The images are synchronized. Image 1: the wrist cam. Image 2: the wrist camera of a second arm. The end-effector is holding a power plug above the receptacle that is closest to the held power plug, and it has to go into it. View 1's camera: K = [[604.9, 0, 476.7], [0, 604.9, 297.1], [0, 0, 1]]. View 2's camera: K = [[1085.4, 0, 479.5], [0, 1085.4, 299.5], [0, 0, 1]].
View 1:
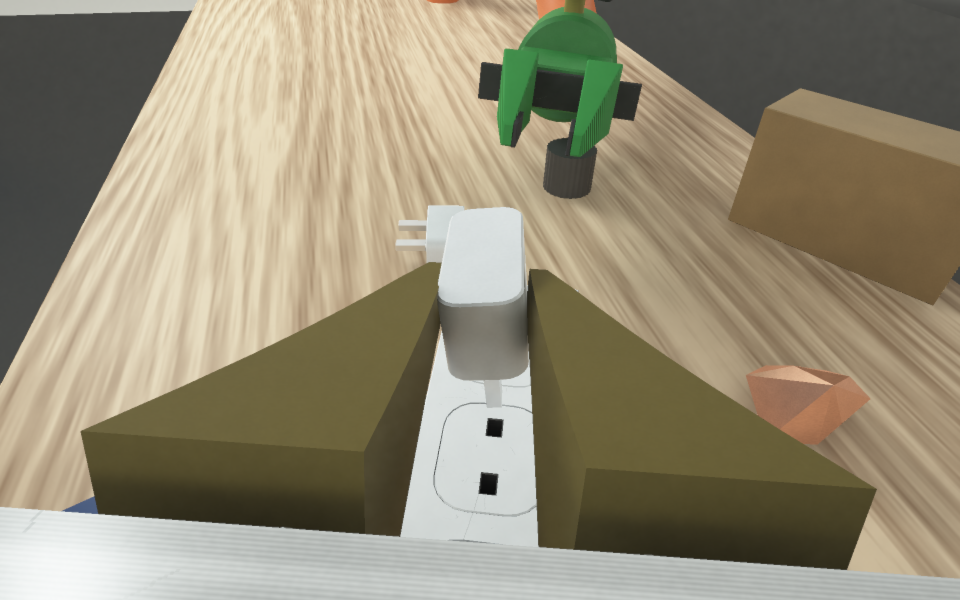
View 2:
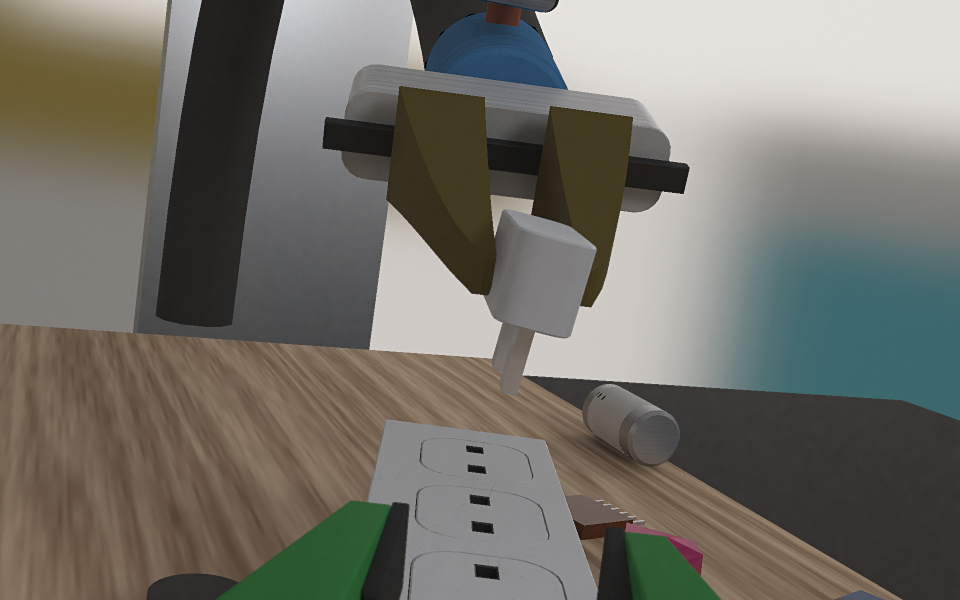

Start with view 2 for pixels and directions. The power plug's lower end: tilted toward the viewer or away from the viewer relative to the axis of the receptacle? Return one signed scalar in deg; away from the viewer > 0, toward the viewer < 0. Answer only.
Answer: +2

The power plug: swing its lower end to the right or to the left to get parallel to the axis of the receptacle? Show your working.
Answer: Lower end at (502, 379)
30 mm back along its center line: (535, 268)
If it were straight, that would be at (519, 264)
The difference has a component of 15.7 px to the right
At about 3.94 px/mm, that's 15.7 / 3.94 = 4.0 mm
Its back end leans asin(4.0 / 30) = 8° that way, so its lower end points to the left
So: right

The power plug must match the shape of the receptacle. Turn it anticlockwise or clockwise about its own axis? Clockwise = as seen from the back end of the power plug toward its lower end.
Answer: clockwise
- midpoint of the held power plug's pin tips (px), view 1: (496, 373)
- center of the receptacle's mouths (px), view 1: (491, 454)
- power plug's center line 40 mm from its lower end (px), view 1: (483, 253)
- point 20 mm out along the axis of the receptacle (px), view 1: (494, 413)
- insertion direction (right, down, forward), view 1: [-0.03, 0.78, 0.62]
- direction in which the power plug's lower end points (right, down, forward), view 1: [0.10, 0.82, 0.57]
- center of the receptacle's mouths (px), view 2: (481, 513)
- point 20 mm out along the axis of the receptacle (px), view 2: (491, 439)
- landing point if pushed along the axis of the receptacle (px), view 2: (482, 514)
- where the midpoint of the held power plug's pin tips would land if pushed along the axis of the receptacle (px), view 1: (490, 452)

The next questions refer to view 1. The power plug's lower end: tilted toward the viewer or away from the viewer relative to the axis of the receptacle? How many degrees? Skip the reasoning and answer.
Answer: toward, 3°

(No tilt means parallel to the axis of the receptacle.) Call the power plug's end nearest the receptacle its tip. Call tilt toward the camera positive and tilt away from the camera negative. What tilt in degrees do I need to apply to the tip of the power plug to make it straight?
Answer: -3°

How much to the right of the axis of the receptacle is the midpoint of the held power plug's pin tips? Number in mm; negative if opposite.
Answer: -0.4
